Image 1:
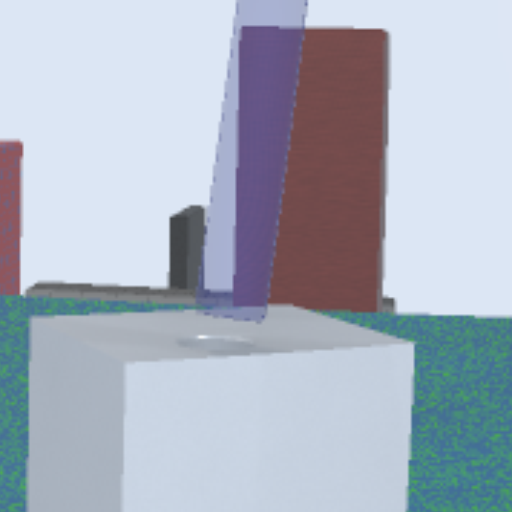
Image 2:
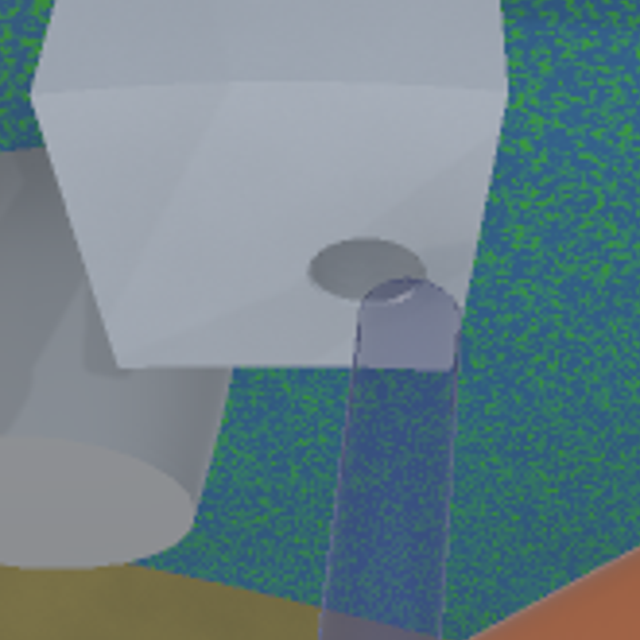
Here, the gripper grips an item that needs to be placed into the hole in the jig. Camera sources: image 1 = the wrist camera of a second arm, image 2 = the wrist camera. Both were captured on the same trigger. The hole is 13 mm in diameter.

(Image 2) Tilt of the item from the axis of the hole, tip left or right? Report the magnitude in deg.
right, 4°
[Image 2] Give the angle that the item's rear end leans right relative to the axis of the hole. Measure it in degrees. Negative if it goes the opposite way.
-4
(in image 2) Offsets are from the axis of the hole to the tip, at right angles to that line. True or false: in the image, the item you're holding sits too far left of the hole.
False
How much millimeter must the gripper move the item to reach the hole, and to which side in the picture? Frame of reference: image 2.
5.2 mm to the left
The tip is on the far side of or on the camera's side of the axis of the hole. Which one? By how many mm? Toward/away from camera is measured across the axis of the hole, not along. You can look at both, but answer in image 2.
far side, 0.5 mm
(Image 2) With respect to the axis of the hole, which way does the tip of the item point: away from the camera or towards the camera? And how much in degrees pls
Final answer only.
away, 10°
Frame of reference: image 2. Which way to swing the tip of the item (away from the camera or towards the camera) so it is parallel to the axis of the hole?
towards
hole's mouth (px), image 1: (215, 342)
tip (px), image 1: (229, 317)
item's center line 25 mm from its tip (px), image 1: (250, 168)
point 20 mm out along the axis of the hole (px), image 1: (219, 224)
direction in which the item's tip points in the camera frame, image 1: [-0.14, 0.98, -0.12]
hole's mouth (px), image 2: (366, 274)
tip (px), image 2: (411, 310)
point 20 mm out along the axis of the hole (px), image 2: (364, 413)
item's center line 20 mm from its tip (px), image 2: (398, 438)
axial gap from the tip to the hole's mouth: 5.1 mm
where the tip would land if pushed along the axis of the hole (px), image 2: (411, 276)
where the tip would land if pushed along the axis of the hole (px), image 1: (228, 347)
